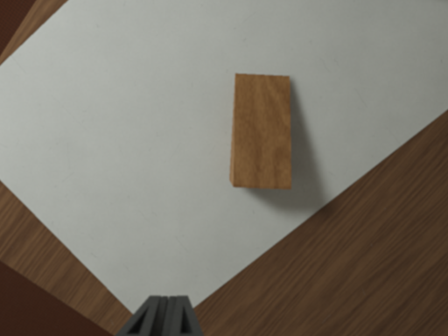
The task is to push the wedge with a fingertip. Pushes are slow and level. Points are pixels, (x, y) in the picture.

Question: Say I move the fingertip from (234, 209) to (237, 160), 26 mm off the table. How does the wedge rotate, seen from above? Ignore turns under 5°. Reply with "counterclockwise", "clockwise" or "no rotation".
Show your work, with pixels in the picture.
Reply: In the picture, it goes mostly up.
The center of mass is at (259, 144). Projected to the push's height, it's at (263, 146).
The push's line passes left of the center of mass.
Pushing up, left of the center of mass, turns it clockwise.
Answer: clockwise
